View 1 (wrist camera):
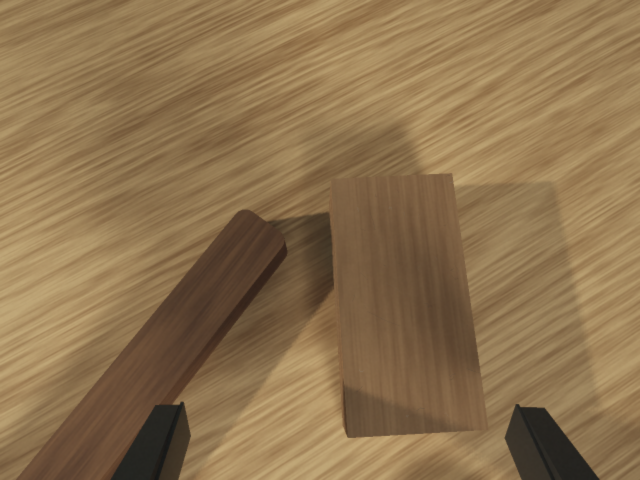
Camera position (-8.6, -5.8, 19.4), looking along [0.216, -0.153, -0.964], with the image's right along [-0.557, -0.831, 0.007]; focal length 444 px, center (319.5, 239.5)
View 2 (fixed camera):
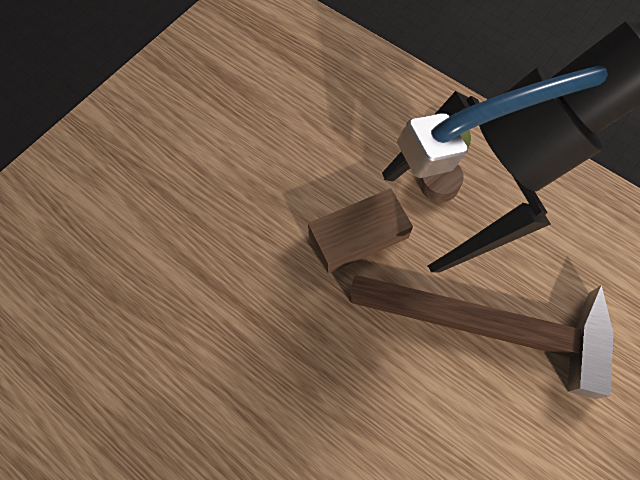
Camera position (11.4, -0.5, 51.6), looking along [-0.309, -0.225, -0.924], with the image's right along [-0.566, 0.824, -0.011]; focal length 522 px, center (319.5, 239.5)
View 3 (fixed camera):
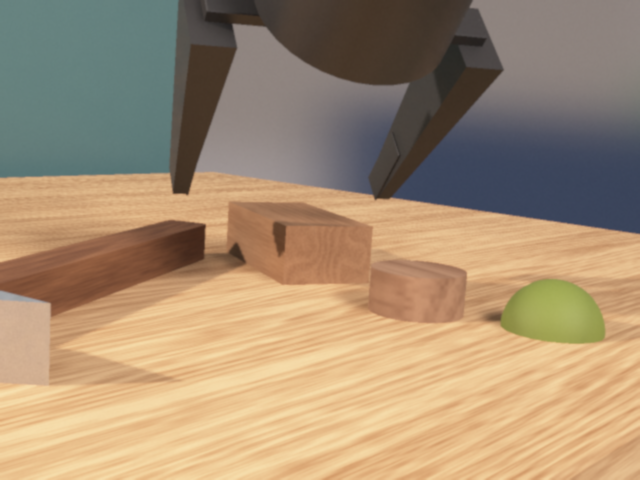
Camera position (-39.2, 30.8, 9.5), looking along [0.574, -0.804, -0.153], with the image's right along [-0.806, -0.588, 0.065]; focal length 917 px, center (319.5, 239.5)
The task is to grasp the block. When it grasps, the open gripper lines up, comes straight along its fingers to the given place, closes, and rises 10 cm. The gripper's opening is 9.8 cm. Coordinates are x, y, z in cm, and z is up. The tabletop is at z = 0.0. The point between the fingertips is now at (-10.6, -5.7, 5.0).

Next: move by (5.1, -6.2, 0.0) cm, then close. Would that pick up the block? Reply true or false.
false
